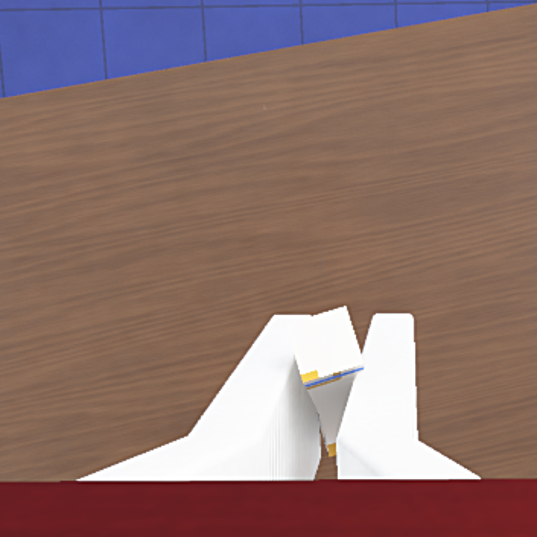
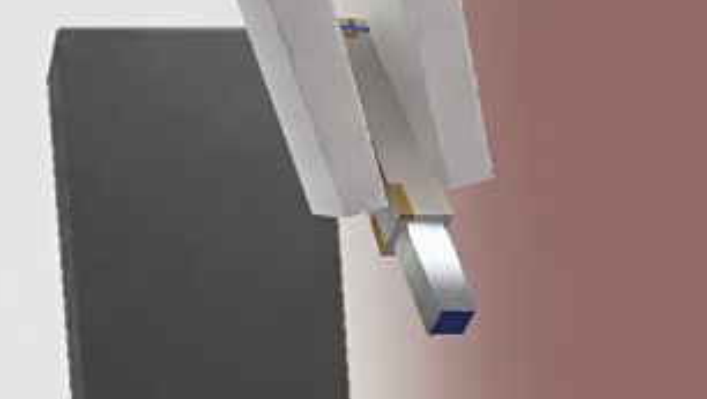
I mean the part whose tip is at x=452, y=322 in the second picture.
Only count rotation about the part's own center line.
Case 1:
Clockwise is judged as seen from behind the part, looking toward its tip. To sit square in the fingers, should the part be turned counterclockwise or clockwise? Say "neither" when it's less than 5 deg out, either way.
clockwise

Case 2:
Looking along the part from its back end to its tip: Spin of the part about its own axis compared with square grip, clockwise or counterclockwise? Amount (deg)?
counterclockwise, 19 deg

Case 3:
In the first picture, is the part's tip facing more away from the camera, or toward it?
away

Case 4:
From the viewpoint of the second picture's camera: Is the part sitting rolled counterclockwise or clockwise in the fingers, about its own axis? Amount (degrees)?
clockwise, 19 deg
